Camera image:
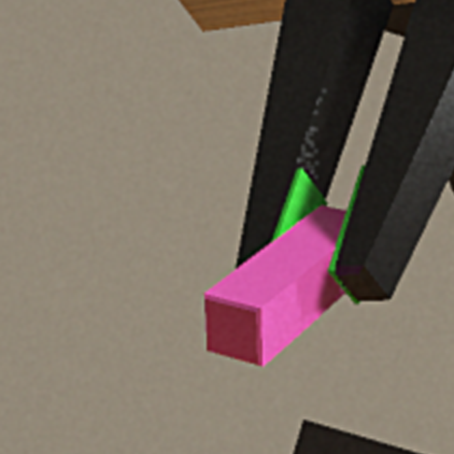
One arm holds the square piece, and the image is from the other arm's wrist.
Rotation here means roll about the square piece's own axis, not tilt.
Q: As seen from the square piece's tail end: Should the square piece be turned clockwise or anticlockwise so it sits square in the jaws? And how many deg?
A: clockwise, 14°

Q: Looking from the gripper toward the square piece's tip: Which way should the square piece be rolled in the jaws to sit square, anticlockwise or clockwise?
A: clockwise

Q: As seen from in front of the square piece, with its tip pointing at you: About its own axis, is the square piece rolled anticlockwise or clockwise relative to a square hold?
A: clockwise

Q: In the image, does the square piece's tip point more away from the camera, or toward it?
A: toward

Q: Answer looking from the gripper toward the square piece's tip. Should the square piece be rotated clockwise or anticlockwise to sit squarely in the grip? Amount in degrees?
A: clockwise, 14°
